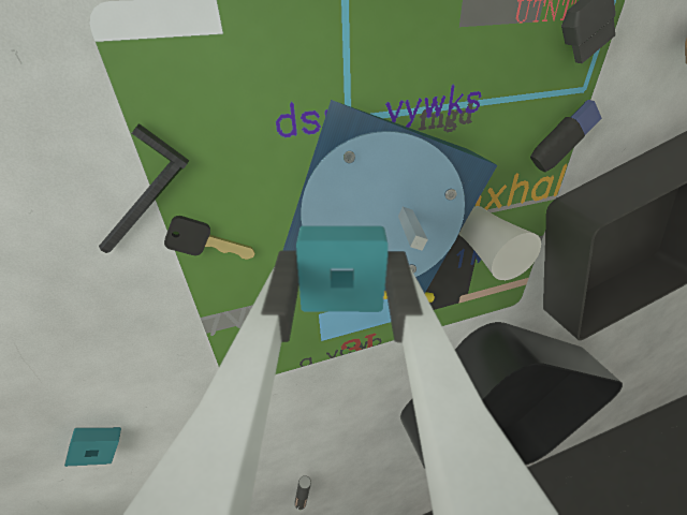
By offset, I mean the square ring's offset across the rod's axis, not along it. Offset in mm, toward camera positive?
25.2 mm
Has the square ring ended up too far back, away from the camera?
No
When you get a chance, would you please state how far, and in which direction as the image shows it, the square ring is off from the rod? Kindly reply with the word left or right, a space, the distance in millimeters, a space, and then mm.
left 33.4 mm
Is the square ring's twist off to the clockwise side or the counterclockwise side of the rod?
counterclockwise
